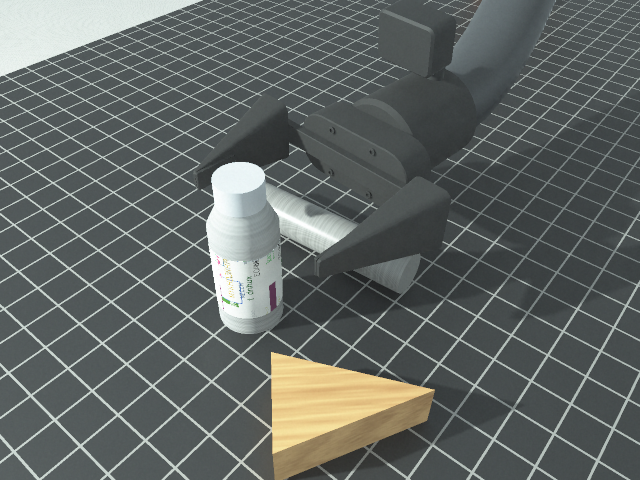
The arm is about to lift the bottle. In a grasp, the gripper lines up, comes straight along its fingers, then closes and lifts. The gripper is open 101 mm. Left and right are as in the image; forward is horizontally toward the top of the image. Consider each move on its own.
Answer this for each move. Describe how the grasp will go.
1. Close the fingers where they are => It's held firmly, and lifts cleanly.
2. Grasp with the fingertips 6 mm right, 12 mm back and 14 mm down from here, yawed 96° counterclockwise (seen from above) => It's held firmly, and lifts cleanly.
